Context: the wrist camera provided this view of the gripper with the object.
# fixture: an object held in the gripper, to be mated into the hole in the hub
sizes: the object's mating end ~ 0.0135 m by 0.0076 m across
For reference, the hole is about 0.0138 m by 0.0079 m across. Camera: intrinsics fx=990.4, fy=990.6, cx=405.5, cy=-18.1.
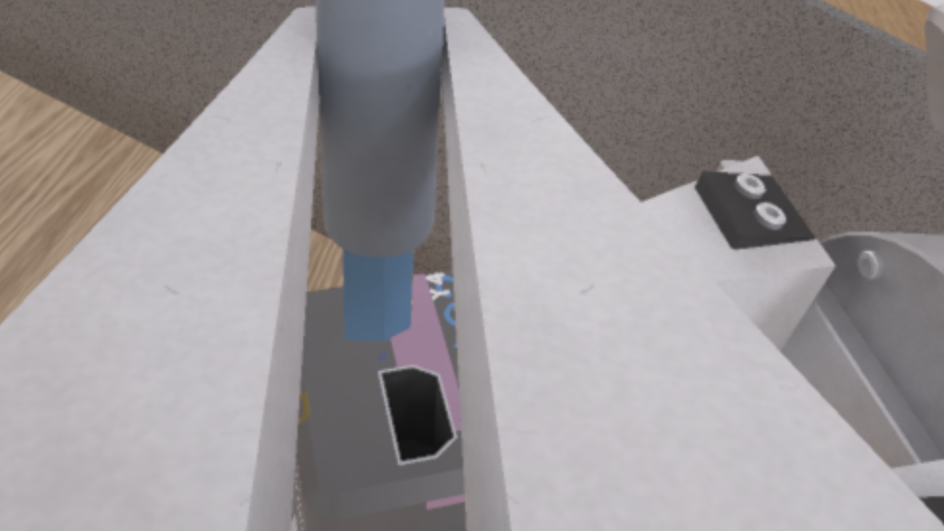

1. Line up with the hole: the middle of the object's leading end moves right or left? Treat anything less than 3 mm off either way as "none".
Right
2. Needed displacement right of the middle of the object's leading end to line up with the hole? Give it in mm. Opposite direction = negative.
5.2
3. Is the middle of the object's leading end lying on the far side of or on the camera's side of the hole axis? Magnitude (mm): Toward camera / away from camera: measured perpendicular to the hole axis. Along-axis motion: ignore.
Camera's side, 2.9 mm
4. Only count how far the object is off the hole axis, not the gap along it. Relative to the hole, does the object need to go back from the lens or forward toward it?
Back from the lens, 2.9 mm.
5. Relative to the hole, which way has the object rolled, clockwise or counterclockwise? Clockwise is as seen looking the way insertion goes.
Clockwise
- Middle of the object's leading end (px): [380, 295]
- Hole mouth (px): [418, 410]
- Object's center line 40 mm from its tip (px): [382, 27]
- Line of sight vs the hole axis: 34°
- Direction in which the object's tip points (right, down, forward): [-0.02, 0.84, 0.55]
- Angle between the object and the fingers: 90°
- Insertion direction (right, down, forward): [-0.02, 0.84, 0.55]
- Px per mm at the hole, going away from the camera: 6.5
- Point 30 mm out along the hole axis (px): [424, 263]
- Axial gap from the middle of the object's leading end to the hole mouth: 27.4 mm
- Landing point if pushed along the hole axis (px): [379, 429]
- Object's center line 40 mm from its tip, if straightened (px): [382, 27]
